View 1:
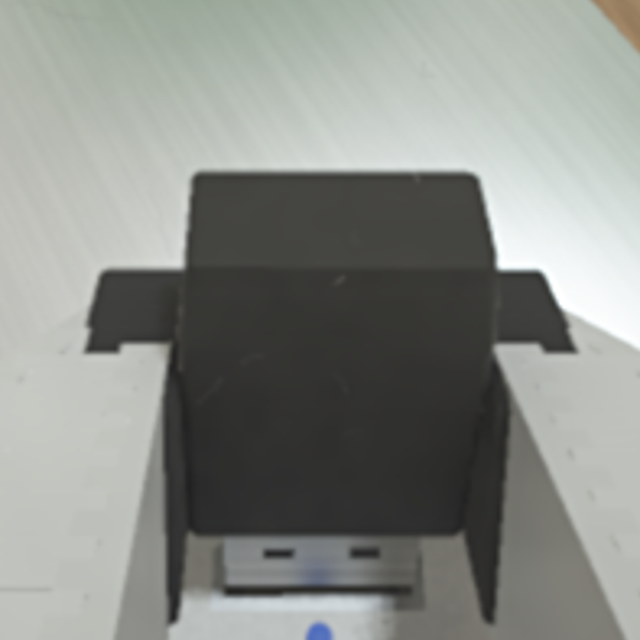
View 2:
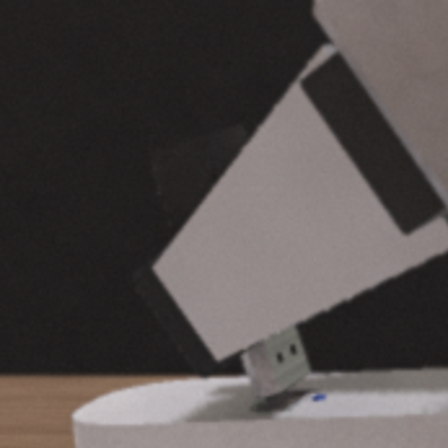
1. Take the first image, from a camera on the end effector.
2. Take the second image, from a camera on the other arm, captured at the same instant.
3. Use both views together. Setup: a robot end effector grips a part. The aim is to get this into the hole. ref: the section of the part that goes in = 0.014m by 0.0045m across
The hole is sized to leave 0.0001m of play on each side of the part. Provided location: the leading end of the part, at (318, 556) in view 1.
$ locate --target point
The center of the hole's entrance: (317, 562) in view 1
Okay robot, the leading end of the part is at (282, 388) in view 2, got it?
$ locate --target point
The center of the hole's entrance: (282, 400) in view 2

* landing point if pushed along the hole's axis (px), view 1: (317, 563)
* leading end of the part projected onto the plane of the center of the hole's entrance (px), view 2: (283, 400)
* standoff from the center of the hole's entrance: 1.8 mm
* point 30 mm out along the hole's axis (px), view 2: (262, 179)
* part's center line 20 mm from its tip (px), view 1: (328, 386)
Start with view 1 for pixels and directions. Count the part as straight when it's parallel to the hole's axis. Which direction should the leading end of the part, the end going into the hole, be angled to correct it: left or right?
left
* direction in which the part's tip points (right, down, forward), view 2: [0.33, 0.93, 0.16]
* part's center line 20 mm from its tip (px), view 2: (234, 248)
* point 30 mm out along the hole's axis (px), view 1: (336, 405)
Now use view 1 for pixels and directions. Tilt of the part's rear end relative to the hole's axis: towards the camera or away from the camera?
away
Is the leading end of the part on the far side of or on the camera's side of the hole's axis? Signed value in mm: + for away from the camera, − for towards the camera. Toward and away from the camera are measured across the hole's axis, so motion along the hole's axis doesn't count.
0.0
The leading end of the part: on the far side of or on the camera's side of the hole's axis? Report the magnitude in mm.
0.0 mm
